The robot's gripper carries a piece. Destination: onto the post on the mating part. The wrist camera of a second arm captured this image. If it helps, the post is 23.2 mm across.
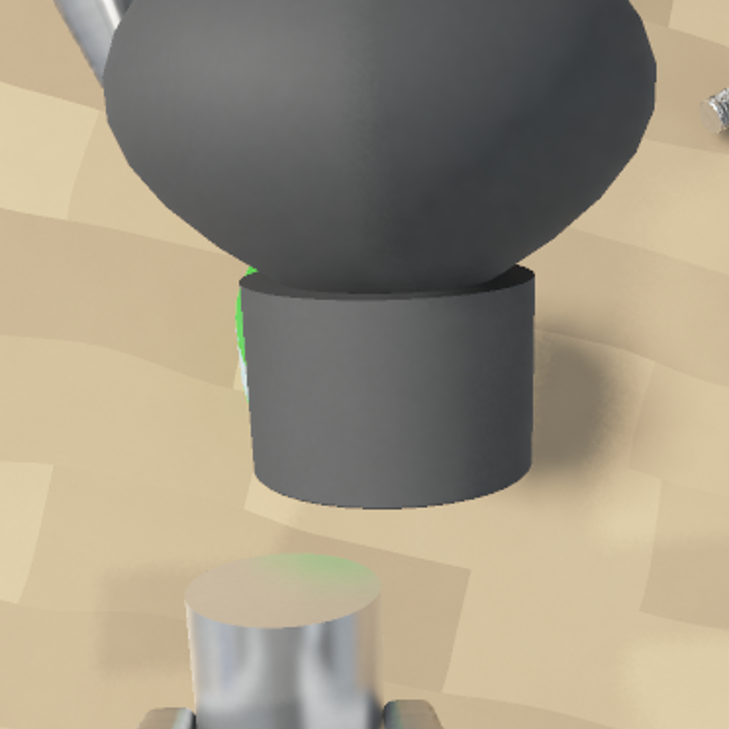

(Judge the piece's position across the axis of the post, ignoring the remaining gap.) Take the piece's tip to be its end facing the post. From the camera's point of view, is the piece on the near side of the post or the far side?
The near side.

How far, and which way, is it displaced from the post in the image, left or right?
12.8 mm right

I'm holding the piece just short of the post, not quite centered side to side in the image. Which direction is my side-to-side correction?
Leftward.
